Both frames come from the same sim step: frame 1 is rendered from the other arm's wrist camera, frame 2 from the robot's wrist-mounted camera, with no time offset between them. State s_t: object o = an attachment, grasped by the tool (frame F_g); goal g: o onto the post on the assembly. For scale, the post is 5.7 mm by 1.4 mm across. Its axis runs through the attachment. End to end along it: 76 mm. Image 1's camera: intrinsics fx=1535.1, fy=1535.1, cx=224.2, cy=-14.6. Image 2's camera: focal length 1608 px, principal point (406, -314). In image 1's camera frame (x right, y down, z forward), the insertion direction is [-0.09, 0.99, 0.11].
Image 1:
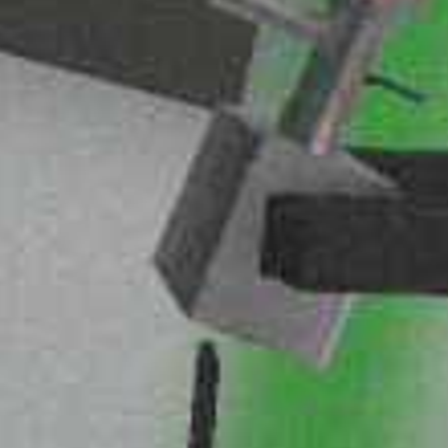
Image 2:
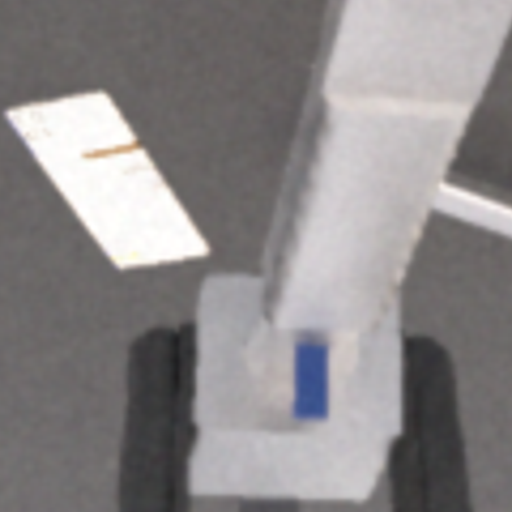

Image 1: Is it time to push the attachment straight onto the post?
No. Swing the attachment's tail end 18° left and 7° toward the camera, pivoting on its leading end. Roll it 5° clockwise, as seen from its tail end. Move the attachment 1.8 mm left. Then guide it straight on.
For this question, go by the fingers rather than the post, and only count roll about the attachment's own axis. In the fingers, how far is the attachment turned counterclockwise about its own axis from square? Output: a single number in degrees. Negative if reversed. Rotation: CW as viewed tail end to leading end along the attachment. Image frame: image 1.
-1
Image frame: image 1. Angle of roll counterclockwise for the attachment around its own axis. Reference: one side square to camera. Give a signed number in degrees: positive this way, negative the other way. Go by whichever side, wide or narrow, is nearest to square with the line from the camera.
18
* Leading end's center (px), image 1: (233, 313)
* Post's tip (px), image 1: (208, 352)
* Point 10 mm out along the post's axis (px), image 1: (219, 238)
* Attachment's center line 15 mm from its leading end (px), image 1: (301, 150)
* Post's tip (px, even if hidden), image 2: (278, 434)
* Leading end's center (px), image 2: (276, 422)
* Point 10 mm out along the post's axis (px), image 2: (288, 358)
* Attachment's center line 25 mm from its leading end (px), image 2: (316, 307)
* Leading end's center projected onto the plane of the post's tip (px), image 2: (273, 449)
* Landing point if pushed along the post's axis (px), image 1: (229, 354)
